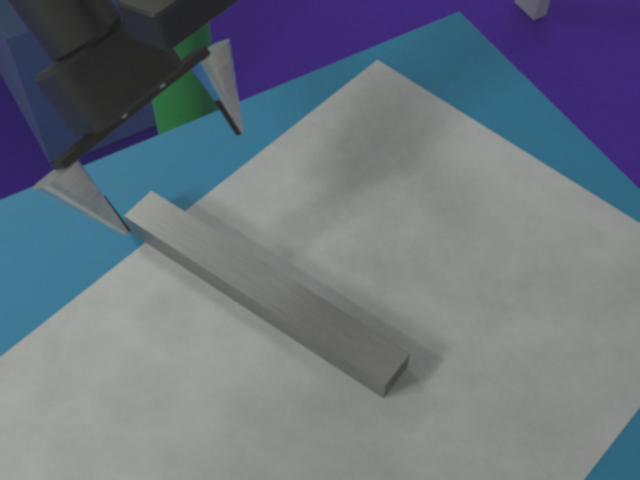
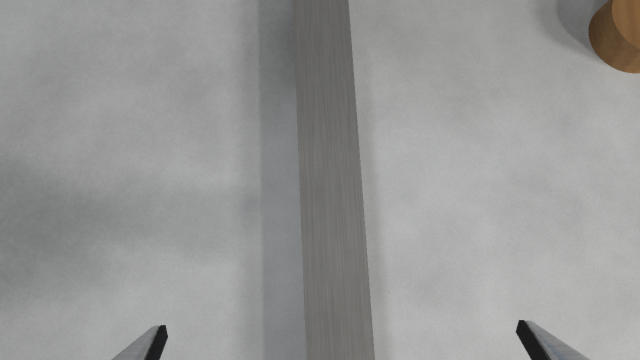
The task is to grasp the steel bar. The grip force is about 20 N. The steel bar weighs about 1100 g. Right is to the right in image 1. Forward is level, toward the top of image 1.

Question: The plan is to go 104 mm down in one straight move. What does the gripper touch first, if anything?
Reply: The table
